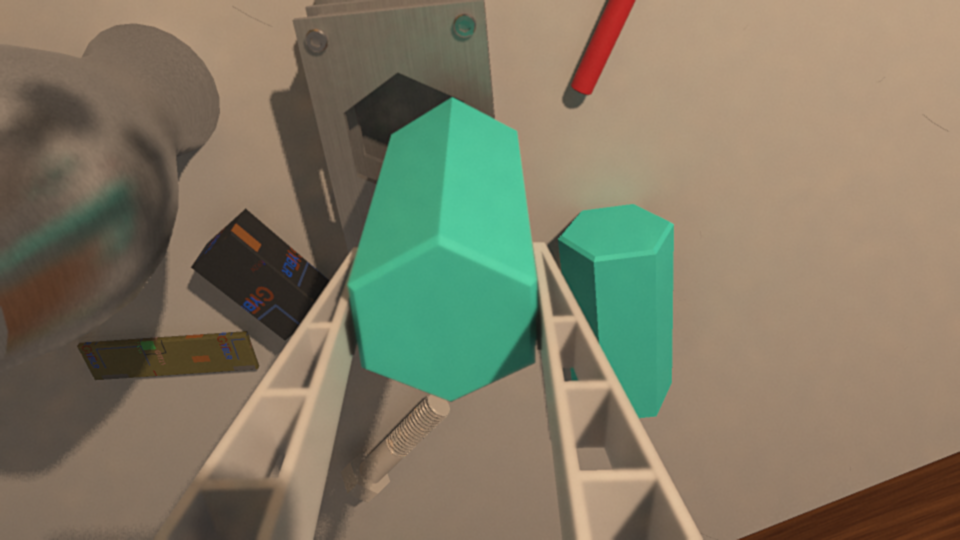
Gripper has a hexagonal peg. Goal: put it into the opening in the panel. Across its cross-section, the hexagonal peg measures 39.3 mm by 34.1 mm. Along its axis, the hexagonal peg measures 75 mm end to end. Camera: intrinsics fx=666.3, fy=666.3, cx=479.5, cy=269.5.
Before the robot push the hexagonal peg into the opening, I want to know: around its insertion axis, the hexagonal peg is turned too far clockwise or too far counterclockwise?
Too far clockwise
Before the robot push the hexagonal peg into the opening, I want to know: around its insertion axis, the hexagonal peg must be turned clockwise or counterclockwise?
Counterclockwise
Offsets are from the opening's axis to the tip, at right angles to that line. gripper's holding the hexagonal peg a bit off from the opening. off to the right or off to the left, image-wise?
to the right
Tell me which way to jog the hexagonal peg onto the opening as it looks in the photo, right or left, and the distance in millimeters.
Left, 14 millimeters
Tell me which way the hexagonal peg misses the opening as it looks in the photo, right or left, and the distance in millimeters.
Right, 14 millimeters
